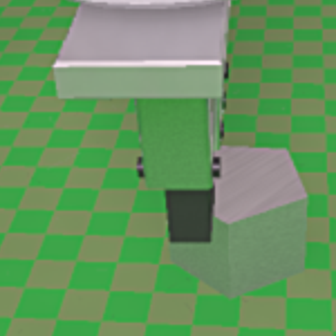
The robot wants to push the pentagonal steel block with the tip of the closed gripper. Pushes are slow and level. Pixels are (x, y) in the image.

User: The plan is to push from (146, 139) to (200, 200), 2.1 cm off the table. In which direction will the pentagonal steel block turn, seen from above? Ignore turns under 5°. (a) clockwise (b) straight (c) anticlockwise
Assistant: c
